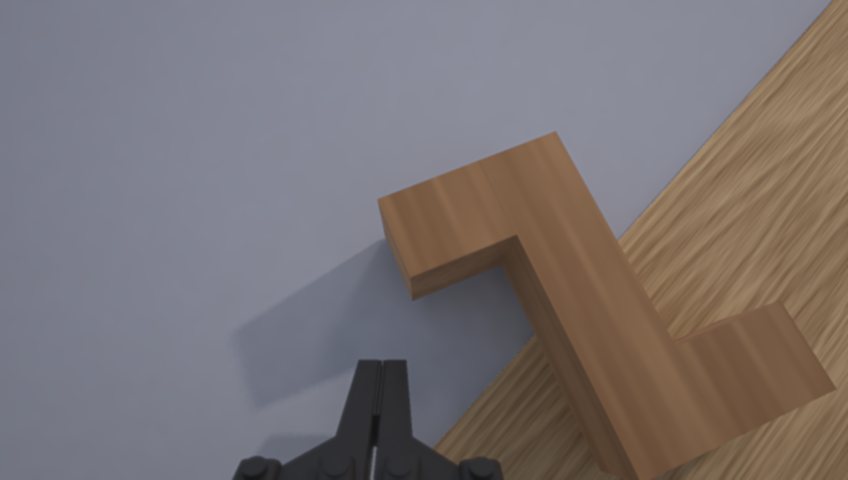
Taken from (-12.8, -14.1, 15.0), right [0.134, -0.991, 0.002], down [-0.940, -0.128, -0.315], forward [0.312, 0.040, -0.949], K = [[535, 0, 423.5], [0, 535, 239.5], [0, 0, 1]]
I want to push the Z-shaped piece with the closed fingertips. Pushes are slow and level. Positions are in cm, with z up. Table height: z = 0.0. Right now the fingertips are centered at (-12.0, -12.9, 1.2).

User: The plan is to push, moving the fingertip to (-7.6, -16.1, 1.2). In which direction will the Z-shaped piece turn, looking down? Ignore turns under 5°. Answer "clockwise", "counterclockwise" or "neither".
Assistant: clockwise

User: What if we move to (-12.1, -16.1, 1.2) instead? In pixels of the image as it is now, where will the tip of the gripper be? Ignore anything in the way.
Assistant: (510, 397)

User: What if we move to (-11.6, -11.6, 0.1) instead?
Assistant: (338, 359)

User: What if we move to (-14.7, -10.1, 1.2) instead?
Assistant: (245, 474)
